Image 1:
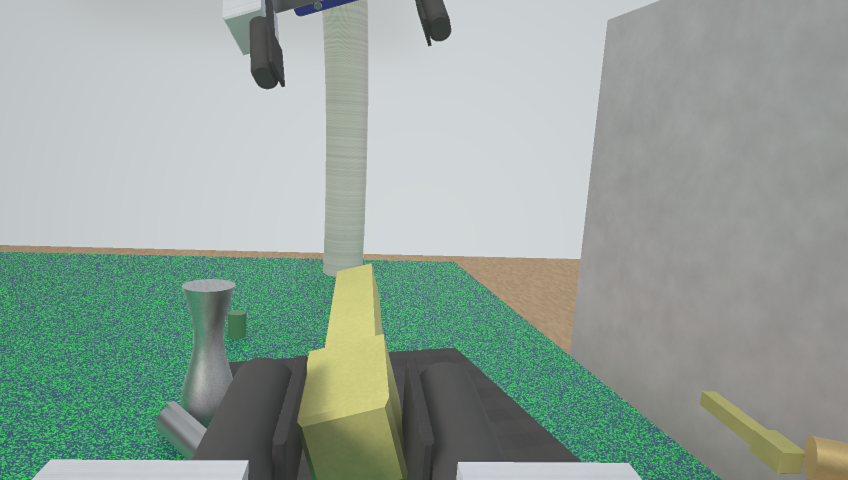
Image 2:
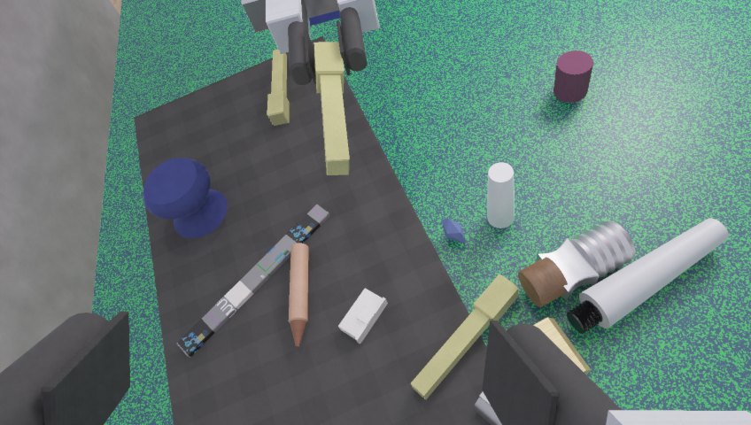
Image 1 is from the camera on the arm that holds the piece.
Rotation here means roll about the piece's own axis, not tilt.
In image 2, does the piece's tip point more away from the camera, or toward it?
toward
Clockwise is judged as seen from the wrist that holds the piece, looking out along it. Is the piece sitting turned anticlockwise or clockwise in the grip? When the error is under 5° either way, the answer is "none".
anticlockwise
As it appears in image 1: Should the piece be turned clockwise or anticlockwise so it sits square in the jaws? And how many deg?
16° clockwise
